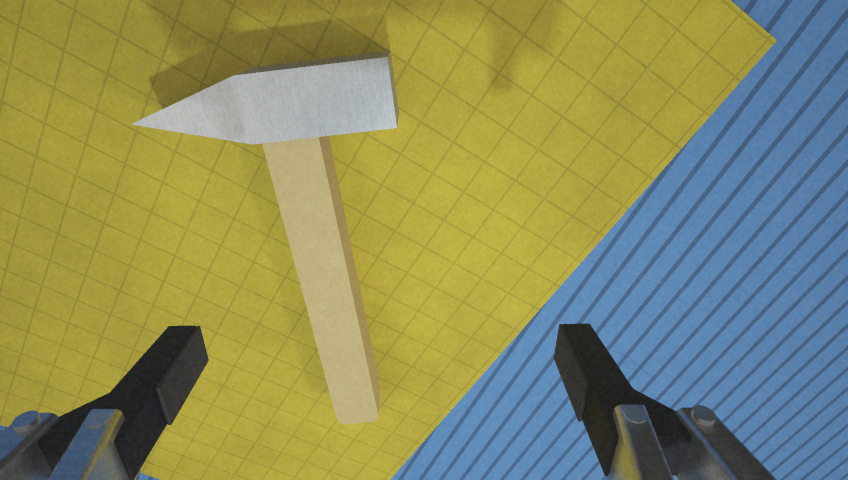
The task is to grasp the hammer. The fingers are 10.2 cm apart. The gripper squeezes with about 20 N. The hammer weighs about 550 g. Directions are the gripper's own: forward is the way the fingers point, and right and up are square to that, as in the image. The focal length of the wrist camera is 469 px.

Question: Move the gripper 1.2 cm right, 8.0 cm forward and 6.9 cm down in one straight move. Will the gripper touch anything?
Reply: No

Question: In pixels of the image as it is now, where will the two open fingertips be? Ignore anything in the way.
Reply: (320, 349) and (519, 348)

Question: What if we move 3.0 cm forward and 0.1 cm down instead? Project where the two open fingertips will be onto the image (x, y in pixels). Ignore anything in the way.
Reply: (240, 288) and (532, 287)

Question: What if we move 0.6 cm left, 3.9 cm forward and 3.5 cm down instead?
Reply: (246, 350) and (503, 349)

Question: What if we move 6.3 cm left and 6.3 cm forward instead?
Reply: (111, 243) and (363, 243)
